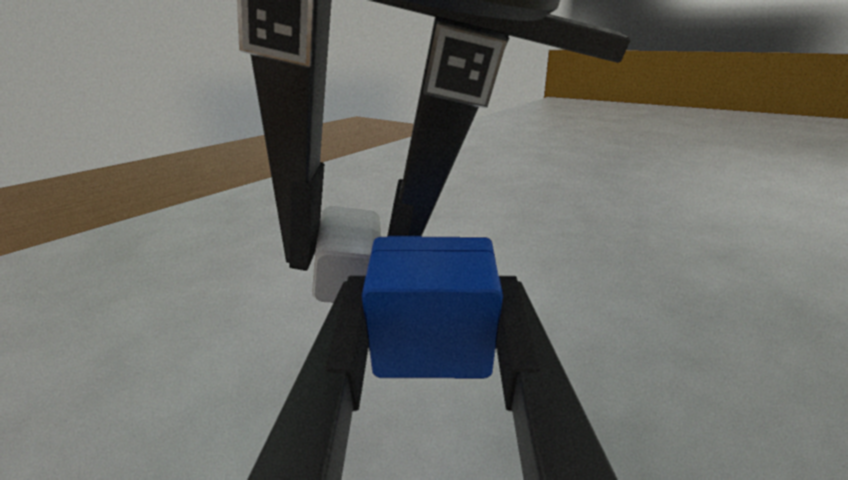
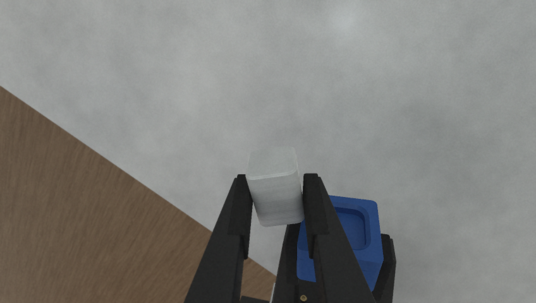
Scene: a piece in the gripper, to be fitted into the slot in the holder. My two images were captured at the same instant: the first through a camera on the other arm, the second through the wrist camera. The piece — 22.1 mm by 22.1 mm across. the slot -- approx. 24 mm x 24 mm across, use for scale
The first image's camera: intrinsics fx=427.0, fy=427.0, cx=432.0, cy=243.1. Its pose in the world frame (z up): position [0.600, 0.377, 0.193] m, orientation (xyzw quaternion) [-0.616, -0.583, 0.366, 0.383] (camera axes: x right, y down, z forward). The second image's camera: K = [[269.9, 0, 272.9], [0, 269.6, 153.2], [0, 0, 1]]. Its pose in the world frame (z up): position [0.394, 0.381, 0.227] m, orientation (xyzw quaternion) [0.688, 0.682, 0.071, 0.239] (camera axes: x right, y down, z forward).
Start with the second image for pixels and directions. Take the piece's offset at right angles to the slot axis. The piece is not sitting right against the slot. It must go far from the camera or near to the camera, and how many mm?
Near to the camera, by 3.4 mm.
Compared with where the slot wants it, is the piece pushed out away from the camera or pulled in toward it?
Pushed out
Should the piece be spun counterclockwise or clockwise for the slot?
Clockwise
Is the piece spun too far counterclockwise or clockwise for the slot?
Counterclockwise
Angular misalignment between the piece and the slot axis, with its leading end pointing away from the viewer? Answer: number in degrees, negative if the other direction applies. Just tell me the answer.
-1
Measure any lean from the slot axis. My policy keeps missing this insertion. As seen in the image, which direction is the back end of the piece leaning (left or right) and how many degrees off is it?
Left, 8 degrees
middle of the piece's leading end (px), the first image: [347, 281]
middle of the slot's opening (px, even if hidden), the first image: [432, 282]
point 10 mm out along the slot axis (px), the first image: [432, 263]
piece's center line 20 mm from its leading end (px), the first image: [348, 246]
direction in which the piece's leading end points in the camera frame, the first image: [0.13, 0.57, -0.81]
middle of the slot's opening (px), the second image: [339, 223]
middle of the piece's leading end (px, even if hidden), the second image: [281, 209]
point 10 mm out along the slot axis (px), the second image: [342, 208]
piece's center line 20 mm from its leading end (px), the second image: [274, 178]
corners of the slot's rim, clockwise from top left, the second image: [316, 201], [364, 208], [367, 248], [311, 239]
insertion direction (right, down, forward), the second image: [0.04, 0.81, 0.58]
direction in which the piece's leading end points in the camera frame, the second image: [0.18, 0.82, 0.54]
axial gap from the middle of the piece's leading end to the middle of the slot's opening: 2.3 mm
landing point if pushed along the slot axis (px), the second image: [282, 212]
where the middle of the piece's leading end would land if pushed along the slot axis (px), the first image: [345, 285]
